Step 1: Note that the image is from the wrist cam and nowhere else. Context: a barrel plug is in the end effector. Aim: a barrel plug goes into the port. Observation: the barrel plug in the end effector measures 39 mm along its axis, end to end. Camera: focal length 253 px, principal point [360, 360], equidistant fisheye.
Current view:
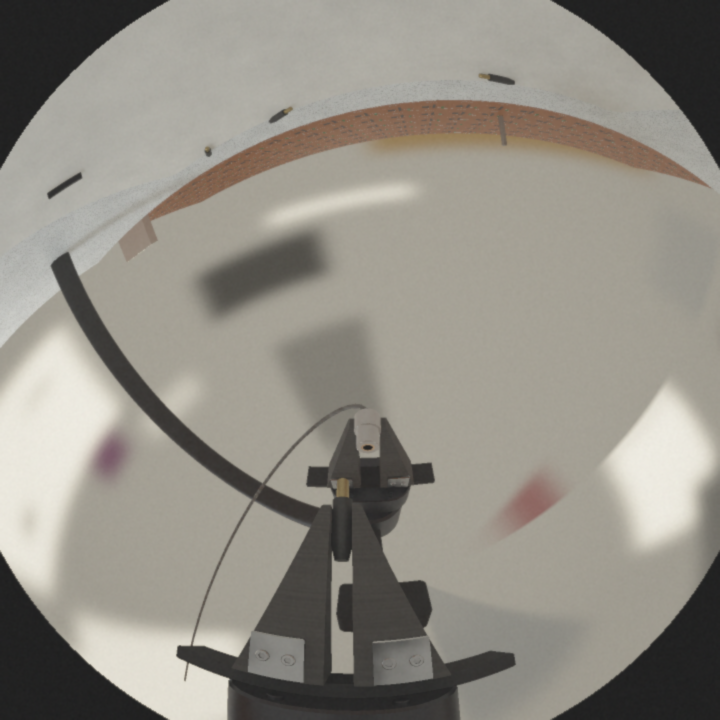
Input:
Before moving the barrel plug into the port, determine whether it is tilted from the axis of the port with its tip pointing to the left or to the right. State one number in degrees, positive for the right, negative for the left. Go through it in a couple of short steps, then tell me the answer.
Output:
Tip at [343, 480]
30 mm back along its center line: [341, 540]
If it were straight, that would be at [340, 541]
The difference has a component of 2.0 px to the right
At about 2.48 px/mm, that's 2.0 / 2.48 = 0.8 mm
Its back end leans asin(0.8 / 30) = 2° that way, so its tip points to the left
Answer: -2
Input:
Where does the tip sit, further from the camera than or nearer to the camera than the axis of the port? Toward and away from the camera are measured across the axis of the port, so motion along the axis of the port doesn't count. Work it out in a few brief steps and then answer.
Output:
Tip at [343, 480], port at [367, 447]
Gap along the axis ≈ 29.8 mm
Pushed straight in, it lands at [345, 430]
Its miss has a component of 16.5 px nearer to the camera
Scale that way ≈ 1.02 px/mm
Offset = 16.5 / 1.02 = 16.2 mm
Answer: nearer
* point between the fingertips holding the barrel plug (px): [342, 508]
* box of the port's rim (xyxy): [362, 444, 372, 450]
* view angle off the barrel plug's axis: 60°
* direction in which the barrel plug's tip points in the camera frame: [-0.02, -0.54, 0.84]
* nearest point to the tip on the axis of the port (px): [368, 493]
